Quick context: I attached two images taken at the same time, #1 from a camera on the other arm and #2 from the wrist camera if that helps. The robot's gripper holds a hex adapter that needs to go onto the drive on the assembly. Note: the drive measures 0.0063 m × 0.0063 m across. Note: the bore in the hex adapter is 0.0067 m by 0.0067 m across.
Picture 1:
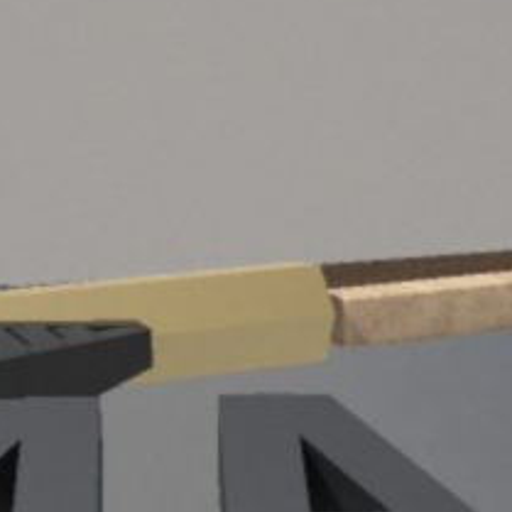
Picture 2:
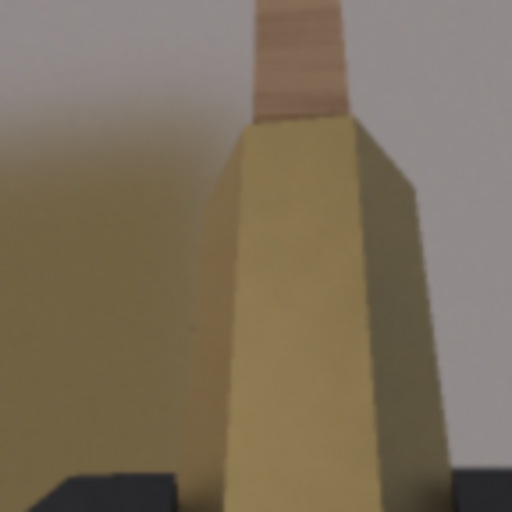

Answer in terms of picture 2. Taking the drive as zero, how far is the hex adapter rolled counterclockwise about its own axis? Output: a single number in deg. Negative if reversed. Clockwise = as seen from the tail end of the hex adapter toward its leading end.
5

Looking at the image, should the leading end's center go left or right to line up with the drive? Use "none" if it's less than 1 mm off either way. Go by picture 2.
none

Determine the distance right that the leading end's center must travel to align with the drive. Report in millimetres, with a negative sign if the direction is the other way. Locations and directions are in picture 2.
-0.4

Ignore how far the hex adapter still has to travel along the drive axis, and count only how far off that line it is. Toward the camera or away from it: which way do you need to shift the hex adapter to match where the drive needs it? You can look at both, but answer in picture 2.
Toward

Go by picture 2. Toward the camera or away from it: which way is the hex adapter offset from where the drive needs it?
Away

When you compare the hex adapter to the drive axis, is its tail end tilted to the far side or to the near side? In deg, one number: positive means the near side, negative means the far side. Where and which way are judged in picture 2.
0
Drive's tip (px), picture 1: [332, 318]
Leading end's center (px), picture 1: [312, 309]
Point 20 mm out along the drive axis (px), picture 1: [185, 334]
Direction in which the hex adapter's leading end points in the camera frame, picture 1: [0.94, -0.04, 0.35]
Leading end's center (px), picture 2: [308, 195]
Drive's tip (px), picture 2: [302, 155]
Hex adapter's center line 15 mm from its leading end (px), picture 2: [311, 349]
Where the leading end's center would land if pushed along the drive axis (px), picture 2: [308, 172]
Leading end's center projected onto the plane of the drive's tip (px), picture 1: [330, 307]

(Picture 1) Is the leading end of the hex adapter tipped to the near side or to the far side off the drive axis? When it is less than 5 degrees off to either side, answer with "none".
none
